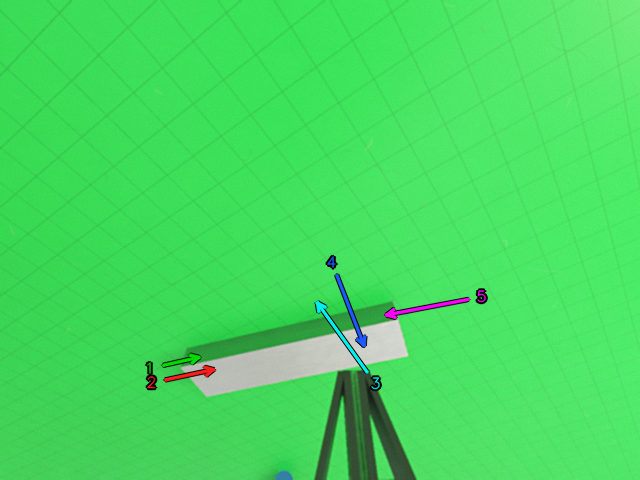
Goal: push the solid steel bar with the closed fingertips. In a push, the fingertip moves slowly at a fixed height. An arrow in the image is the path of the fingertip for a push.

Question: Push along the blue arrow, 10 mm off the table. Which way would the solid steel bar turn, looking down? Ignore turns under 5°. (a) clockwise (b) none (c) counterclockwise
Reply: a
